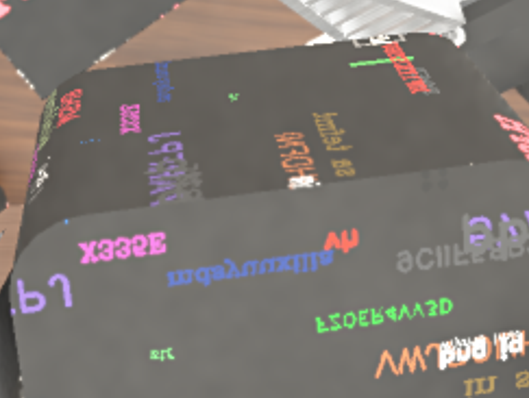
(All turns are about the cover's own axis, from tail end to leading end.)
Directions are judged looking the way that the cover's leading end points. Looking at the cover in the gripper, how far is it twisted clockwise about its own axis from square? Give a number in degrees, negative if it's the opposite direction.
-4.1

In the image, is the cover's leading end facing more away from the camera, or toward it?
Away

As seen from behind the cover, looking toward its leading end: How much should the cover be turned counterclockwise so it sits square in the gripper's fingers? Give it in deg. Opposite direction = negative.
-4.1

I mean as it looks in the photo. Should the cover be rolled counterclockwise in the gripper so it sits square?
No
